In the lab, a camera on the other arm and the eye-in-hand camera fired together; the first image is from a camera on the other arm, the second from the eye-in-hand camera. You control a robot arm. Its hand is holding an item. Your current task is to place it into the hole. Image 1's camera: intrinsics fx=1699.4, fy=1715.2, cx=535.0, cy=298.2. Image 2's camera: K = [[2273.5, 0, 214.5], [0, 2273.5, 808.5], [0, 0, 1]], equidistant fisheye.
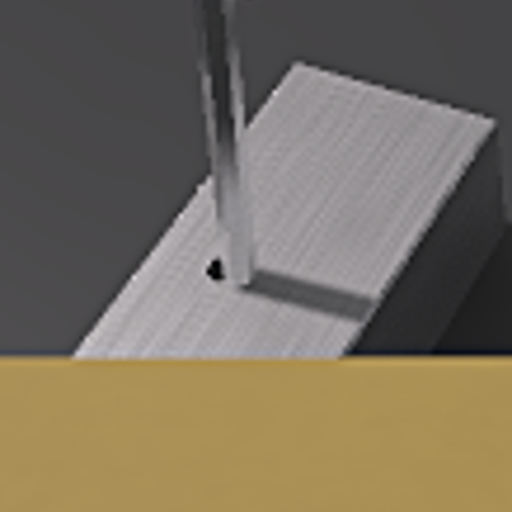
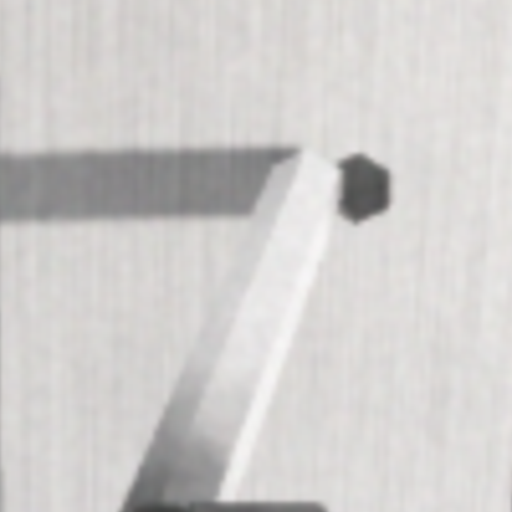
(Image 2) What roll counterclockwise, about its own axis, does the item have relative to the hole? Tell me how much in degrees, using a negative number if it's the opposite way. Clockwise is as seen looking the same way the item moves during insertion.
2
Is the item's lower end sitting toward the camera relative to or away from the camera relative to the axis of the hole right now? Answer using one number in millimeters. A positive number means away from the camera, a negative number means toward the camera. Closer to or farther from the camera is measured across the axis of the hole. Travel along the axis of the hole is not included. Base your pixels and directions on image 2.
-0.4
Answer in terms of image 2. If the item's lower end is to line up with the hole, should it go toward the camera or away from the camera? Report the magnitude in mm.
0.4 mm away
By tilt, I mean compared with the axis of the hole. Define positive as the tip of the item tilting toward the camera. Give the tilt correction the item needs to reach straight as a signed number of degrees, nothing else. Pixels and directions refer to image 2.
-2
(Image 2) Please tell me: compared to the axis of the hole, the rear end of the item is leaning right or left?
Left
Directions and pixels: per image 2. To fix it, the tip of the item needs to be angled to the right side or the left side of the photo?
It needs to be angled to the left side.
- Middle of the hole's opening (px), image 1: (223, 269)
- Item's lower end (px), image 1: (240, 275)
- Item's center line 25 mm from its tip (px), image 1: (229, 166)
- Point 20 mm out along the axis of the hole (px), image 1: (198, 181)
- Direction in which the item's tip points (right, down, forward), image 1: [-0.07, 0.62, 0.78]
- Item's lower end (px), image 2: (307, 183)
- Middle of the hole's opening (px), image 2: (357, 188)
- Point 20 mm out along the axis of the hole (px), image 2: (356, 290)
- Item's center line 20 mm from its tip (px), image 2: (263, 291)
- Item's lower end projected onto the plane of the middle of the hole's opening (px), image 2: (307, 181)
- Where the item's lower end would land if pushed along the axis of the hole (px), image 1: (241, 277)
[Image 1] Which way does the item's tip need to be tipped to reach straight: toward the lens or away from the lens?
Toward the lens, by 3°.
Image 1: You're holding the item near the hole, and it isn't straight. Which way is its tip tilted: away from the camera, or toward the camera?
away
